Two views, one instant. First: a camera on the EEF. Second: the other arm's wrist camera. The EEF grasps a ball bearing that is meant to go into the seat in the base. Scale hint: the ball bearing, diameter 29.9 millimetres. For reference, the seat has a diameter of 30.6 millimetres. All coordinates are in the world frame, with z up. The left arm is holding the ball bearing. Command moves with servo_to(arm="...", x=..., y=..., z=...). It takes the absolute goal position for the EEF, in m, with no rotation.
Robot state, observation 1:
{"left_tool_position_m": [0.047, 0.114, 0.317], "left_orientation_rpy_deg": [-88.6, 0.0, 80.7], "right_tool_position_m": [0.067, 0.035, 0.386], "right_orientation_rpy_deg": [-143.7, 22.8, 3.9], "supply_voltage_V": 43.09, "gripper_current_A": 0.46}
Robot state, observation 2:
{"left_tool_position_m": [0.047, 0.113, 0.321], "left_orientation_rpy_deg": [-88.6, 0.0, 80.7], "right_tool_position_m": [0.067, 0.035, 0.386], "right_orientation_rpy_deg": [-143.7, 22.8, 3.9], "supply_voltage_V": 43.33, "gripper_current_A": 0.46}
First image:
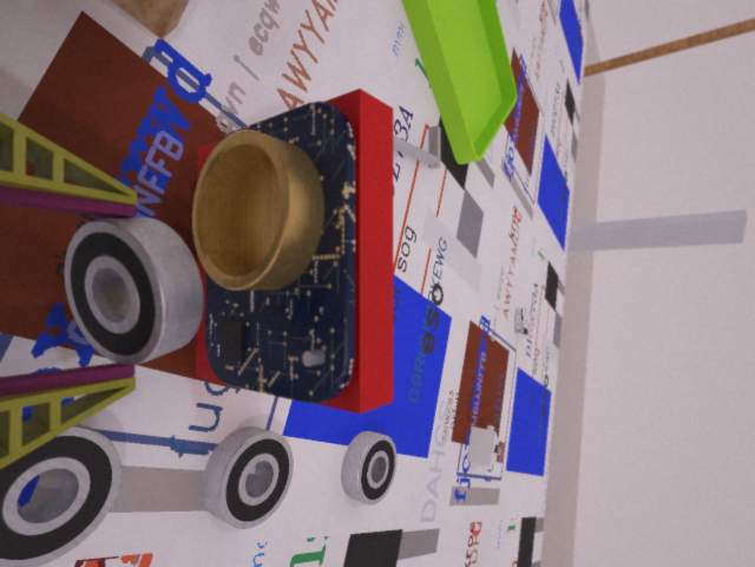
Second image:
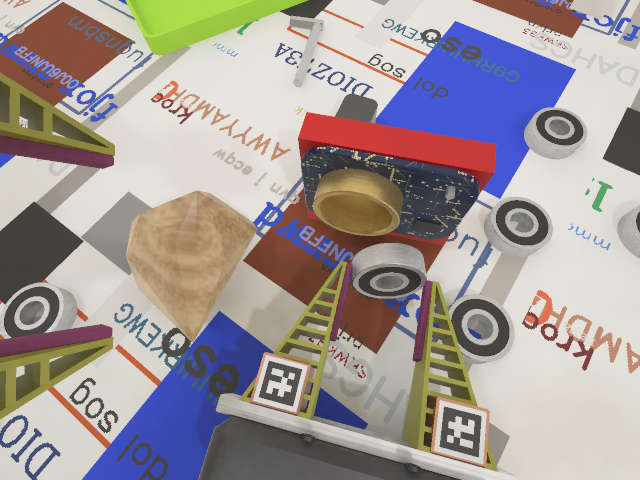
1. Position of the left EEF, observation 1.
[0.047, 0.114, 0.317]
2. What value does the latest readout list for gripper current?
0.46 A
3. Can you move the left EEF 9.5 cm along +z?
servo_to(arm="left", x=0.047, y=0.113, z=0.416)
